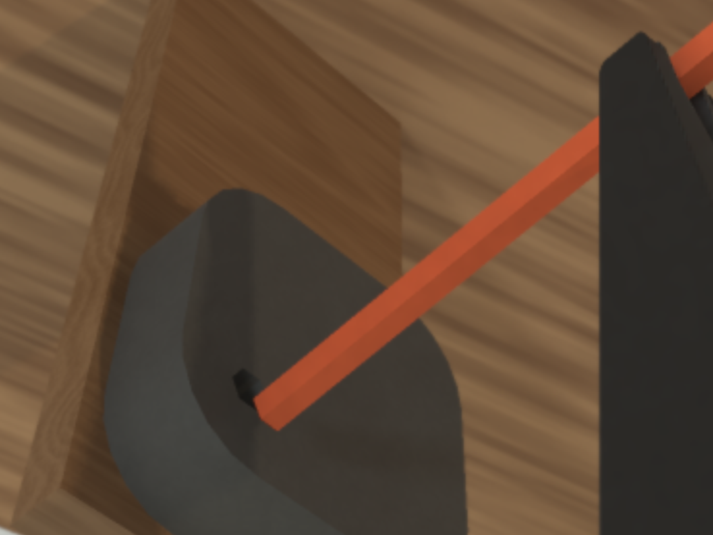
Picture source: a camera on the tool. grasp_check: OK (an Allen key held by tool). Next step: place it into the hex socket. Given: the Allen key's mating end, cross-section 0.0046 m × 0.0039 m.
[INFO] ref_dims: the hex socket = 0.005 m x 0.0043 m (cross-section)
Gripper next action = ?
Swing the Allen key's rear end 2.3° toward the bottom of the picture and 3.6° to the near side, pivoting on its leading end. Turn it 2.2° counterclockwise, as seen from its rear end. Shift the Allen key 3.0 mm toward the top of the picture and 4.3 mm to the far side. Then guide it straight in.
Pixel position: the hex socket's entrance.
(249, 389)
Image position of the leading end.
(268, 412)
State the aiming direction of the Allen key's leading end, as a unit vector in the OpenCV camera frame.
[-0.71, 0.64, 0.28]
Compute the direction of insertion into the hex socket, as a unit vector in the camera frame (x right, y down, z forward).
[-0.72, 0.61, 0.34]
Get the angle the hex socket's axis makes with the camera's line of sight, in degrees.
55.7°
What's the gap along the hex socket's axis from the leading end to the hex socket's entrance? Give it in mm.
3.2 mm
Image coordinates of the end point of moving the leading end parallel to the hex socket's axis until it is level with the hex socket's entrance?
(246, 428)
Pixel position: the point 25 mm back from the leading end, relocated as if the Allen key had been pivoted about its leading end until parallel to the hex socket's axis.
(449, 278)
